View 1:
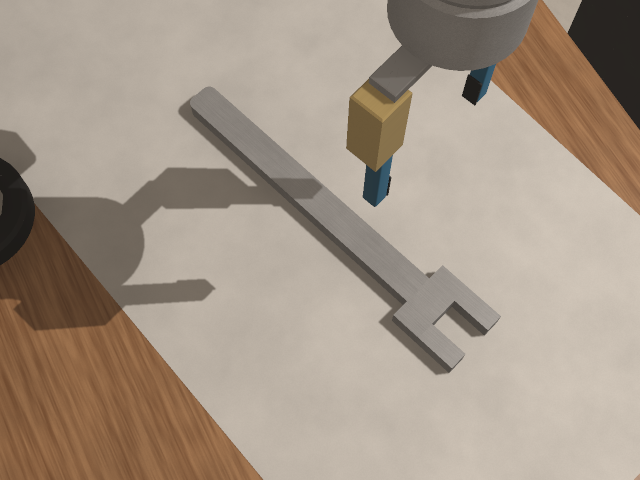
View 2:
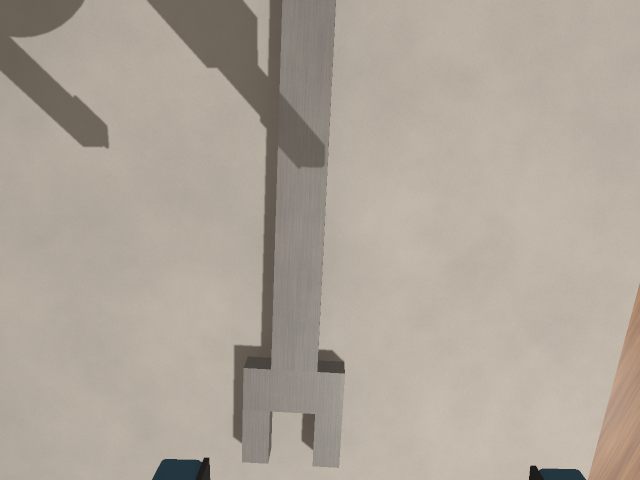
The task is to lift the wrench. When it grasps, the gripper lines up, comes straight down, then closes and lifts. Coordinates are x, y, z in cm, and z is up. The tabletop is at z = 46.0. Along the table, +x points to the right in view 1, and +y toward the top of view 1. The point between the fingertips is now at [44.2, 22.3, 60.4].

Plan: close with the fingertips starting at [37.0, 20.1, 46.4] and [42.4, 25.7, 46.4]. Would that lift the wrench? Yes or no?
Yes
